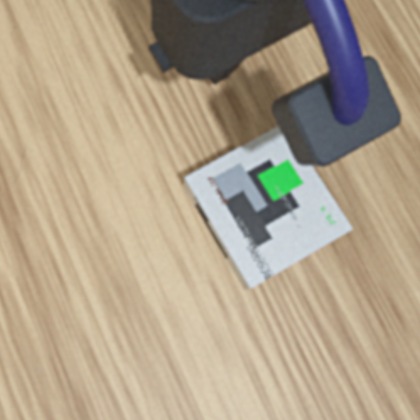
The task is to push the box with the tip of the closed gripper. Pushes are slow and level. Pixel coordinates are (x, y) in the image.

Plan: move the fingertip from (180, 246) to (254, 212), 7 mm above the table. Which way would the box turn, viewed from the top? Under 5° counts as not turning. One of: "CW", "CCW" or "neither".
neither
